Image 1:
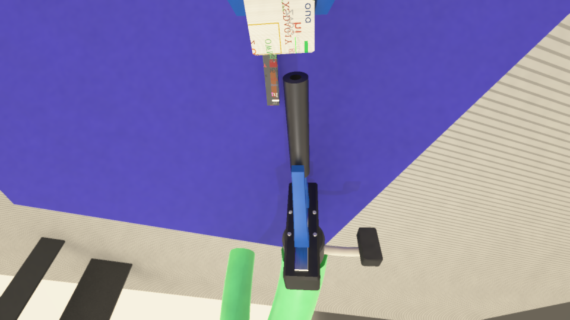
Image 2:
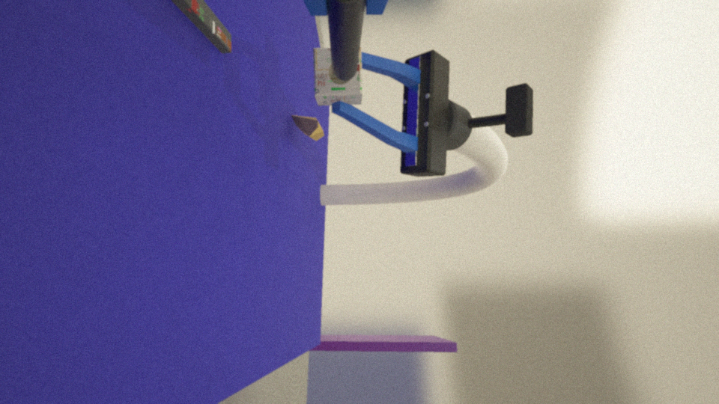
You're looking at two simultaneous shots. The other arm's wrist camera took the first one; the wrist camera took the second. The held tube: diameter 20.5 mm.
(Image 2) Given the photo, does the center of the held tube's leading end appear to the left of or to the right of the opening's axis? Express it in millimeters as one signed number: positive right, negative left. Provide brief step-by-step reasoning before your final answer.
Leading end at (344, 67), opening at (340, 72)
Gap along the axis ≈ 24.9 mm
Pushed straight in, it lands at (345, 78)
Its miss has a component of 4.4 px right
Scale that way ≈ 1.14 px/mm
Offset = 4.4 / 1.14 = 3.9 mm
Final answer: 3.9
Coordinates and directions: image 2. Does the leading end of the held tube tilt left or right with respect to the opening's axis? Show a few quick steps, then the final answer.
Leading end at (344, 67)
50 mm back along its center line: (345, 39)
If it were straight, that would be at (342, 39)
The difference has a component of 2.3 px right
At about 1.53 px/mm, that's 2.3 / 1.53 = 1.5 mm
Its rear end leans asin(1.5 / 50) = 2° that way, so its leading end points left
Final answer: Left
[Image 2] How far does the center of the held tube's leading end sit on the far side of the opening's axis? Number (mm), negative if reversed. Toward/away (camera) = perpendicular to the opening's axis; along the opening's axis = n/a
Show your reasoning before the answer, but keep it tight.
Image 2: leading end at (344, 67), opening at (340, 72)
Image 1: leading end at (295, 77), opening at (286, 43)
Let g be the gap along the axis, d the offset away from image 2's camera, and s the offset to the right in image 2
s ≈ 3.9 mm
In image 2 it looks 3.0 mm out along the axis: 0.33 g + 0.94 d - 0.02 s = 3.0
In image 1 it looks 24.9 mm out along the axis: 0.93 g - 0.05 d + 0.37 s = 24.9
Solving: g = 24.9 mm, d = -5.5 mm
Final answer: -5.5
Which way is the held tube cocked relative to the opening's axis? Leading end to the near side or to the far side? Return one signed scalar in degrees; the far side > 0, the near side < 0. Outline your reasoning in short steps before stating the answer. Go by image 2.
If it were straight, the held tube would be seen about 20° from end-on
It's seen about 20° from end-on
Its rear end leans 20 - 20 = 0°
Final answer: 0
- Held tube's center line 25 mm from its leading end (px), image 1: (296, 104)
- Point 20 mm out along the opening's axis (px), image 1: (288, 69)
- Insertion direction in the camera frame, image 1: [-0.09, -0.70, -0.71]
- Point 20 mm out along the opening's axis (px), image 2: (339, 63)
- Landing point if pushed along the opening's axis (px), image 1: (293, 45)
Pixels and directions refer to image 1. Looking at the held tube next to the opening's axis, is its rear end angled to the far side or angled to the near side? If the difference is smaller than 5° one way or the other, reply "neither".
neither
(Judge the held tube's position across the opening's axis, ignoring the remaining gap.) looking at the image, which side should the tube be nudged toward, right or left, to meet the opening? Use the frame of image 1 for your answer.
left
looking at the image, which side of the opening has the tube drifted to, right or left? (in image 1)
right
